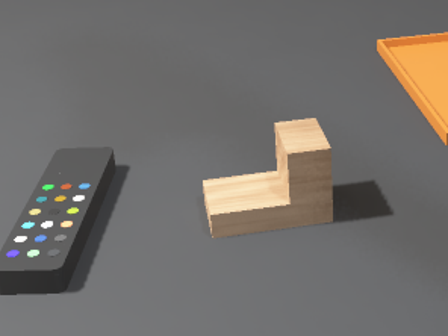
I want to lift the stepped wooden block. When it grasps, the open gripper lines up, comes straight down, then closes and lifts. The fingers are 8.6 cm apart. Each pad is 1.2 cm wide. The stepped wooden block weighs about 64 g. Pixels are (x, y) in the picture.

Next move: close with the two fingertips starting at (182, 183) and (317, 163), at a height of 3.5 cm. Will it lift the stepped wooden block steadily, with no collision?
No
